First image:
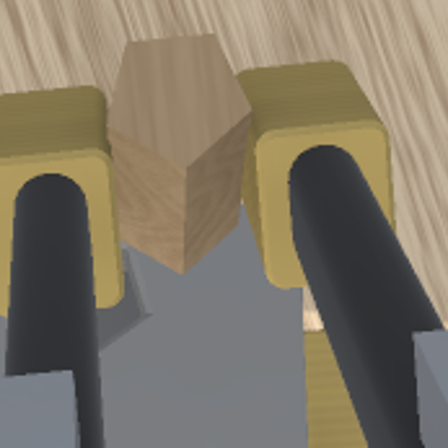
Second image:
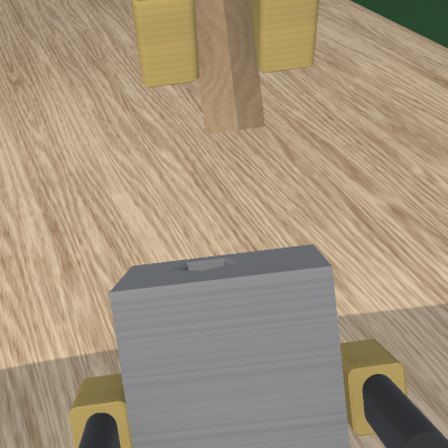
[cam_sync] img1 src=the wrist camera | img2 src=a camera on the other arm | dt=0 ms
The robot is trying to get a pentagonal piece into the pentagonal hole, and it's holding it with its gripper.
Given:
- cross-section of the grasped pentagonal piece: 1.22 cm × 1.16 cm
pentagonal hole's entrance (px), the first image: (91, 292)
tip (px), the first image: (175, 212)
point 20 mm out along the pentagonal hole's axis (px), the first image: (83, 233)
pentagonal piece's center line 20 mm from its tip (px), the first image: (176, 144)
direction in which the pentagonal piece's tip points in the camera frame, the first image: [0.02, 0.51, 0.86]
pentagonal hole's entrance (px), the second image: (204, 264)
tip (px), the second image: (234, 130)
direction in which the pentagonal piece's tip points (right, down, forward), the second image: [0.13, 0.97, 0.20]
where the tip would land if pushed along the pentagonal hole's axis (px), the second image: (249, 259)
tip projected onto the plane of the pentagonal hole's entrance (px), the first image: (174, 292)

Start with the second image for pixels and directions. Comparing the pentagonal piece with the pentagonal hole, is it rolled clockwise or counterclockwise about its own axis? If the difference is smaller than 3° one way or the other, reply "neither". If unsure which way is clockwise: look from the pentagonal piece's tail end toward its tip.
counterclockwise

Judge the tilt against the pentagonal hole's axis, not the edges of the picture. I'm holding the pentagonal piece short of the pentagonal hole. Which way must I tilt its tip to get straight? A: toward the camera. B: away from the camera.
A

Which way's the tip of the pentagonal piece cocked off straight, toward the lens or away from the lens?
Away

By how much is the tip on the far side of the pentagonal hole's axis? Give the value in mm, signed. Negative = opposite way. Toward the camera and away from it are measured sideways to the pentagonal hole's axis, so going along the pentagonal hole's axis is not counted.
0
